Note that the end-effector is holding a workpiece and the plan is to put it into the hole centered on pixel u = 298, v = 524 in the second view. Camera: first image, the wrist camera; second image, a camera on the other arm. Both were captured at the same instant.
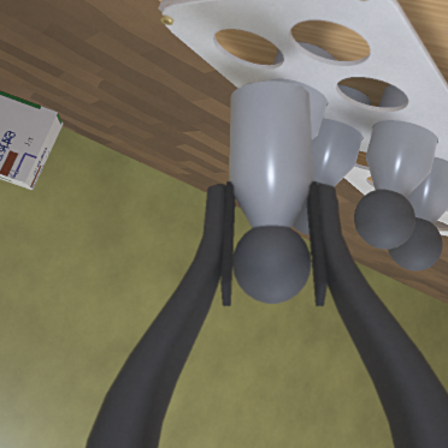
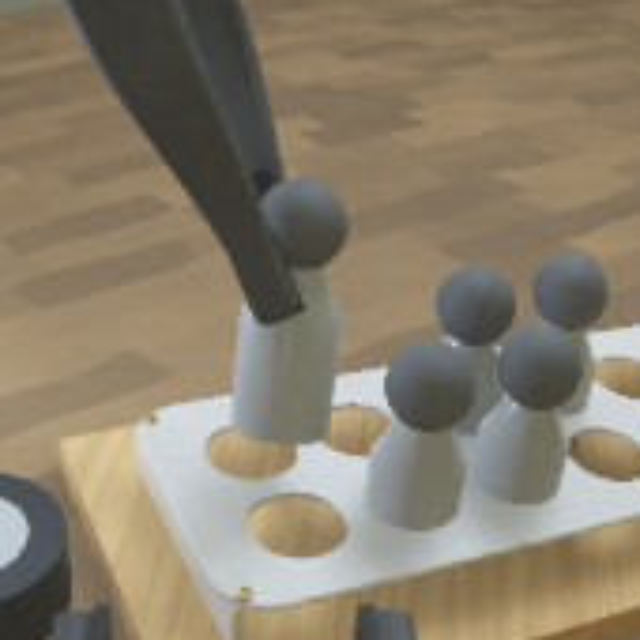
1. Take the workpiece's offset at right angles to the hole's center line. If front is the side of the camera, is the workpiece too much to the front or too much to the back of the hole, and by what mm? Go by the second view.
Too much to the back, 14.1 mm.
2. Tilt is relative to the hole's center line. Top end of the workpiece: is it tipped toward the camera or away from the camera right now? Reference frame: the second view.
away
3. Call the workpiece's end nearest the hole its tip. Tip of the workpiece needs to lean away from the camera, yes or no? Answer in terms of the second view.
Yes
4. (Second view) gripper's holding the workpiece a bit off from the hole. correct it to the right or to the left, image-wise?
to the right
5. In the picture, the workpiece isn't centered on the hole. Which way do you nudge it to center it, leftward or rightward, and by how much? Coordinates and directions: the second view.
Rightward, 6.2 mm
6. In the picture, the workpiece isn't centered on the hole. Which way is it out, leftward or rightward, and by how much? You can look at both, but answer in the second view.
Leftward, 6.2 mm
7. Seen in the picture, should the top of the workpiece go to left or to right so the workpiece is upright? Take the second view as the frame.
left
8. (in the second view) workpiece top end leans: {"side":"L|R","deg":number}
{"side":"R","deg":2}
